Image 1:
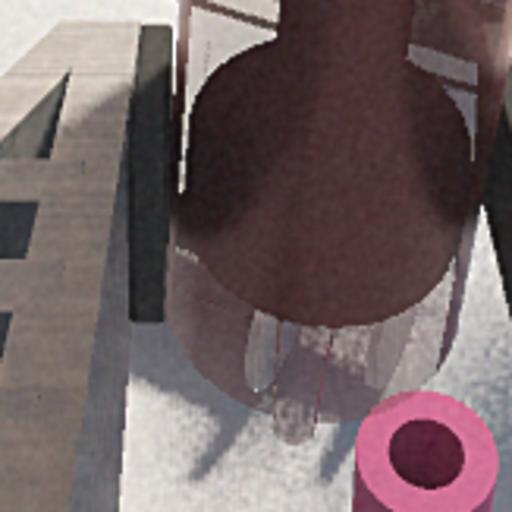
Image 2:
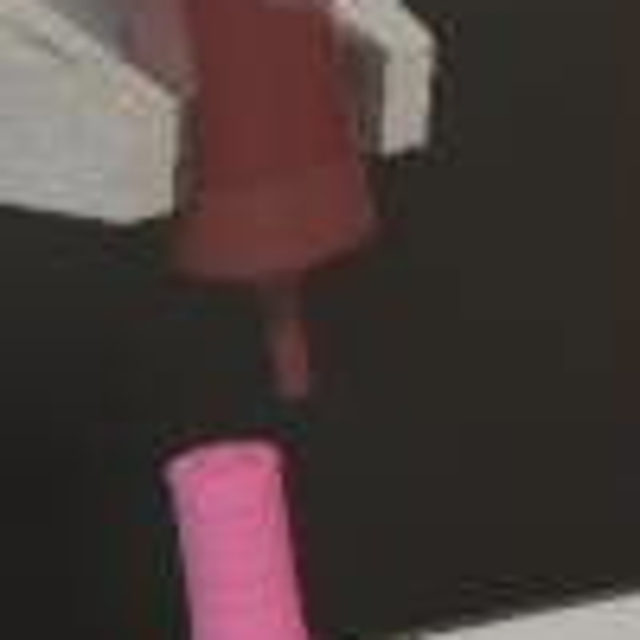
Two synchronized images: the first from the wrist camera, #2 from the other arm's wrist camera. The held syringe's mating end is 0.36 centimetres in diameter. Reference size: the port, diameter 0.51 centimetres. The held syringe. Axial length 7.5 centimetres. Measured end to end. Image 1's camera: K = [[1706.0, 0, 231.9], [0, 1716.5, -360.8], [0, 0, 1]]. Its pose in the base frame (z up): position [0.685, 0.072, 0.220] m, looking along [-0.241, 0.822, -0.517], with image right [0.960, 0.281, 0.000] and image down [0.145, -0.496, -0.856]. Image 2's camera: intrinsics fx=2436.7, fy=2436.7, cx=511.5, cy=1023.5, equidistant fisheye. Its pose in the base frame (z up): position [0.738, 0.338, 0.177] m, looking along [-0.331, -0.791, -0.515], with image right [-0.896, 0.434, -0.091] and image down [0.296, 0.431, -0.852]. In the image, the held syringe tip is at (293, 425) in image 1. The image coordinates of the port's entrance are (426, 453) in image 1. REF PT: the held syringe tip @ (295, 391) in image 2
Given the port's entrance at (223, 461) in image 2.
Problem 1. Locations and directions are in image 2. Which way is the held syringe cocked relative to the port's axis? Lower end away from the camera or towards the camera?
Away
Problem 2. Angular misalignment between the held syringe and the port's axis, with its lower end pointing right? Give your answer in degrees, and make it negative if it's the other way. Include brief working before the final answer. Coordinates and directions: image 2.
Lower end at (295, 391)
30 mm back along its center line: (236, 64)
If it were straight, that would be at (253, 59)
The difference has a component of 18.2 px left
At about 11.87 px/mm, that's 18.2 / 11.87 = 1.5 mm
Its tail end leans asin(1.5 / 30) = 3° that way, so its lower end points right
Answer: 3
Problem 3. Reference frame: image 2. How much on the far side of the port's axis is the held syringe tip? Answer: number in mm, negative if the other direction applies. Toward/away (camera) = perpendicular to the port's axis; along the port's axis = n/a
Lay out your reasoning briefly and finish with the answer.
Image 2: lower end at (295, 391), port at (223, 461)
Image 1: lower end at (293, 425), port at (426, 453)
Let g be the gap along the axis, d the offset away from image 2's camera, and s the offset to the right in image 2
s ≈ 7.1 mm
In image 2 it looks 5.3 mm out along the axis: 0.96 g + 0.29 d - 0.01 s = 5.3
In image 1 it looks 0.3 mm out along the axis: 0.56 g - 0.76 d + 0.34 s = 0.3
Solving: g = 3.9 mm, d = 5.6 mm
Answer: 5.6
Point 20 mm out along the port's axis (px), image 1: (445, 252)
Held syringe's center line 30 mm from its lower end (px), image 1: (335, 96)
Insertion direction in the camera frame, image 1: [0.00, 0.86, 0.52]
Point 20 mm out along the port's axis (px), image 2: (191, 239)
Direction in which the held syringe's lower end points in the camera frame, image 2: [0.14, 0.83, 0.55]
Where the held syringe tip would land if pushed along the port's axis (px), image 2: (301, 431)
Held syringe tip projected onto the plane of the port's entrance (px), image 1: (292, 461)
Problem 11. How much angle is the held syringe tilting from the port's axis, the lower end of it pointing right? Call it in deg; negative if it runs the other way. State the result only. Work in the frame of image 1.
-3
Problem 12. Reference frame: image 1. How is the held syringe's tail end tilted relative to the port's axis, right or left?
Right
